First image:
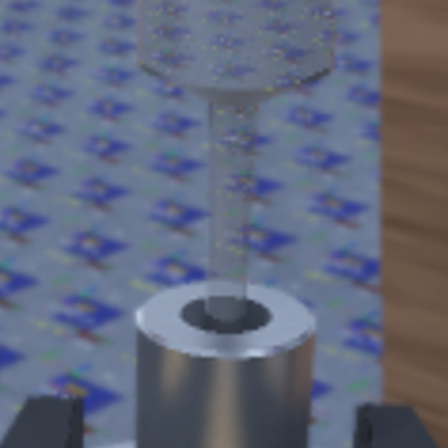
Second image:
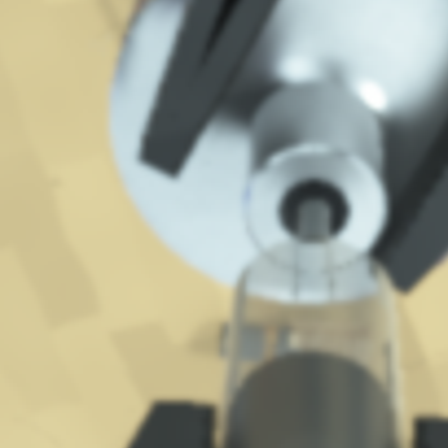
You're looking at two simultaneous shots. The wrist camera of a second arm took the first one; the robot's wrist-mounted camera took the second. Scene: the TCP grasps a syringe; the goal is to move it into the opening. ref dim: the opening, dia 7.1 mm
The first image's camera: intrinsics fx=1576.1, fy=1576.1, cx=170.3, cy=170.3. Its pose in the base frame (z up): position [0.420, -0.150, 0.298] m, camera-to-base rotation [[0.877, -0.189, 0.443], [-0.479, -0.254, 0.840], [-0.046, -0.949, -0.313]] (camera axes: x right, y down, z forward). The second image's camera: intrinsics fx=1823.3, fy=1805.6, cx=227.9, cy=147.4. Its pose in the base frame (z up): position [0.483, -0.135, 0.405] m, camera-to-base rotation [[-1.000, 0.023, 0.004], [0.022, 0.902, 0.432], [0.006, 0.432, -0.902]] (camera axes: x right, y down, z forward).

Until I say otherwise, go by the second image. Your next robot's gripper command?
It's lined up and straight, so guide it straight in.
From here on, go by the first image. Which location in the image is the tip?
(226, 312)
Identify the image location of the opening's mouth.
(226, 314)
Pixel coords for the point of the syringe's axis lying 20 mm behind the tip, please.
(234, 58)
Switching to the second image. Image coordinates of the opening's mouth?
(314, 211)
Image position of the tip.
(314, 212)
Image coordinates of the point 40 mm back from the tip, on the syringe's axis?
(311, 435)
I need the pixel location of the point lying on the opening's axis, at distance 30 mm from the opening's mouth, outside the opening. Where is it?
(312, 368)
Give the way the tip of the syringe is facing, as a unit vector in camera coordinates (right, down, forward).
[0.05, -0.40, 0.92]
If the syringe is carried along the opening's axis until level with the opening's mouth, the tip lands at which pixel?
(314, 211)
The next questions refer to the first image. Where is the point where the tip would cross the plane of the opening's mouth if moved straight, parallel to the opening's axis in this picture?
(226, 314)
